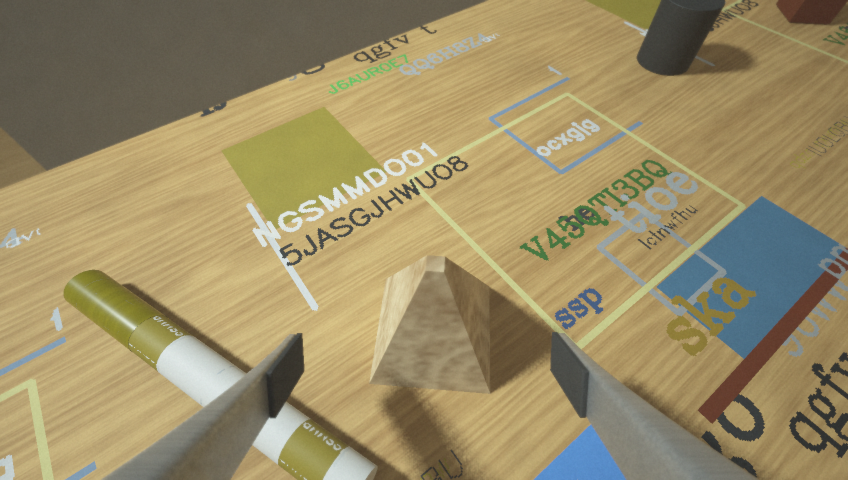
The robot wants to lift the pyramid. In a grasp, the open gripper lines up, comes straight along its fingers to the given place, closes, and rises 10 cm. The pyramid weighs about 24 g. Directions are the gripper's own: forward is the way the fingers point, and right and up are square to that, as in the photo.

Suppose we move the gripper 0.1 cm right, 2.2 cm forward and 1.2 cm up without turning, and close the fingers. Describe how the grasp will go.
It's held firmly, and lifts cleanly.

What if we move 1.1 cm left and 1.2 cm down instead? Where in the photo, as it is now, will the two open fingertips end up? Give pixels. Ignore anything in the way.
(271, 388) and (514, 387)

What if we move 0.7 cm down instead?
(305, 371) and (549, 370)

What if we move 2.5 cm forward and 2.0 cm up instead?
(321, 268) and (532, 267)
